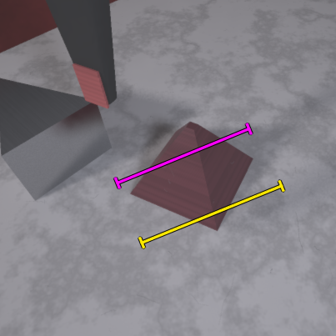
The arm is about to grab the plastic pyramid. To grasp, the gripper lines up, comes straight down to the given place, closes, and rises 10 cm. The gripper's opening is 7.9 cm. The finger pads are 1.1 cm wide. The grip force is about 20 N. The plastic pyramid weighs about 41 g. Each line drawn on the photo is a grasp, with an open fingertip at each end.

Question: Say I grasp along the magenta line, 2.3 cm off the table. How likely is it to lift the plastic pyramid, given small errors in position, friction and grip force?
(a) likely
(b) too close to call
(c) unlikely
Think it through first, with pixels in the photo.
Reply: Open fingertips: (117, 182) and (249, 128)
Way in: clear.
The fingers overlap it by 1.9 cm from their tips.
They meet a corner or a slope.
That's too steep for friction to hold.
Answer: c
